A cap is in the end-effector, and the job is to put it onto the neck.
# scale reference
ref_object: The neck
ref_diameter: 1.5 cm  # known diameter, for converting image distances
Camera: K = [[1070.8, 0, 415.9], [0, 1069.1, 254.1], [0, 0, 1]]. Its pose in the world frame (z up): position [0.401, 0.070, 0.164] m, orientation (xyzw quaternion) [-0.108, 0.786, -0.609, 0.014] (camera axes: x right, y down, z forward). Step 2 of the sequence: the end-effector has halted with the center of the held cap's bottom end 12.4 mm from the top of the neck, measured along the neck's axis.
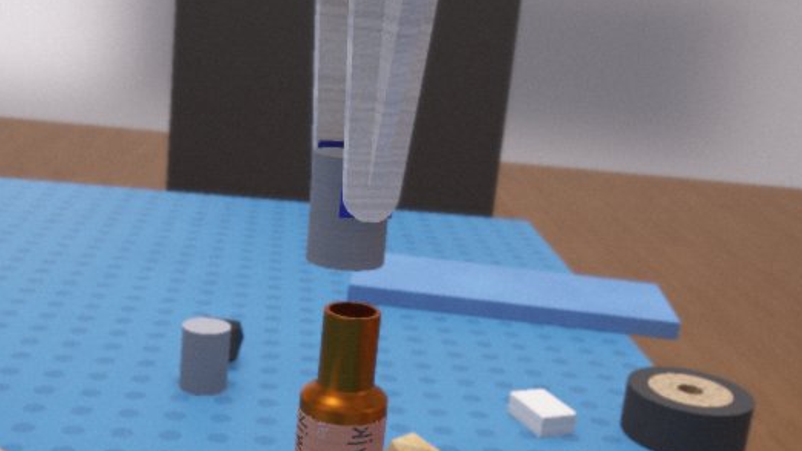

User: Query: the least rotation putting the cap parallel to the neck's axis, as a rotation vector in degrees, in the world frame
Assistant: [-2, -1, 0]

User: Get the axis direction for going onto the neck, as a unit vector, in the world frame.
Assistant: [0.00, 0.00, -1.00]

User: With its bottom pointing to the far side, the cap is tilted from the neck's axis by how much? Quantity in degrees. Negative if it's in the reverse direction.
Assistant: -2

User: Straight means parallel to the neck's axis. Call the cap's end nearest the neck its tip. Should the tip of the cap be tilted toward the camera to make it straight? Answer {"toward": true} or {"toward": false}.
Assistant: {"toward": false}
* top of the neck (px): (352, 310)
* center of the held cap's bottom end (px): (344, 261)
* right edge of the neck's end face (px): (381, 312)
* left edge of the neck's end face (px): (323, 307)
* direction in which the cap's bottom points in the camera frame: [-0.10, 0.97, 0.22]
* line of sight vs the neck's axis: 72 degrees
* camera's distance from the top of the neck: 27.6 cm
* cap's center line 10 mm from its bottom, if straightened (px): (348, 223)
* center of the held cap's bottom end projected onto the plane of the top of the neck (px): (340, 307)
